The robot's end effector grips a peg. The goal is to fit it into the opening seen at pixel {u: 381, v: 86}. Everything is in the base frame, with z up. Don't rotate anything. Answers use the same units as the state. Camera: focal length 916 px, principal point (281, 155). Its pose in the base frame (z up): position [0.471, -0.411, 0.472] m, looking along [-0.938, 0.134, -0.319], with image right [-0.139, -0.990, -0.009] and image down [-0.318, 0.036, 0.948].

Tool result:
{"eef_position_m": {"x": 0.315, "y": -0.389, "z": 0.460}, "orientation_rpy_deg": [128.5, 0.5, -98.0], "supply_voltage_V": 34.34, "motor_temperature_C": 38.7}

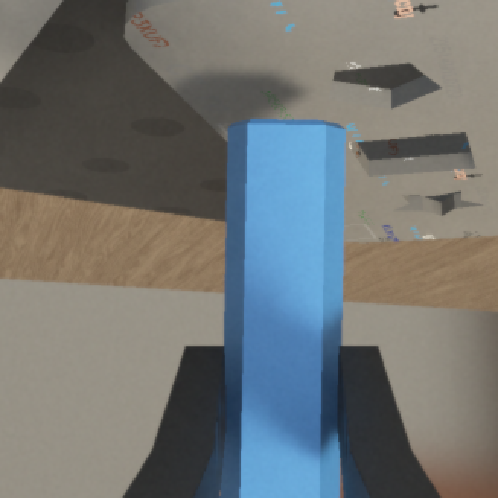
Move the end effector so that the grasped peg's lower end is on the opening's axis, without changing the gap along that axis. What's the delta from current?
{"x": -0.009, "y": -0.016, "z": 0.000}

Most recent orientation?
[128.5, 0.5, -98.0]

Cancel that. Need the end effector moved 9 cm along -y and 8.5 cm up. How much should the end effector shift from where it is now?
{"x": 0.000, "y": -0.090, "z": 0.085}
